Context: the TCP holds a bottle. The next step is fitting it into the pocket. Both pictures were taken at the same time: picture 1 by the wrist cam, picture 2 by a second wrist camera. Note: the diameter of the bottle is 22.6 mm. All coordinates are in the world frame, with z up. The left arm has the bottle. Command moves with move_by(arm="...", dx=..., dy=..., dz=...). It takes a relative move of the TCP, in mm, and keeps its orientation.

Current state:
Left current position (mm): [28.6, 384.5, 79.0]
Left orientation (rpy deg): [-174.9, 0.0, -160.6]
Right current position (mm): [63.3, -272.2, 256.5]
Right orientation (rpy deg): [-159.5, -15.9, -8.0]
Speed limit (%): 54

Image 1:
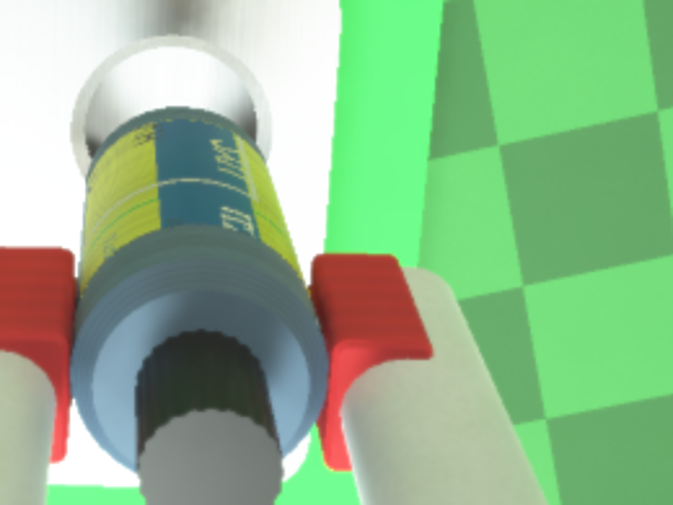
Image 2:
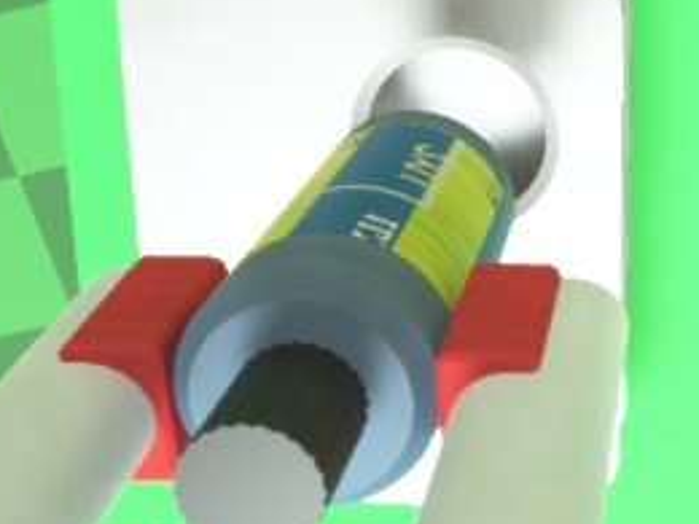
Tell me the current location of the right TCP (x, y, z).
[63.3, -272.2, 256.5]
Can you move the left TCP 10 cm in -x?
move_by(arm="left", dx=-100.0, dy=0.0, dz=0.0)
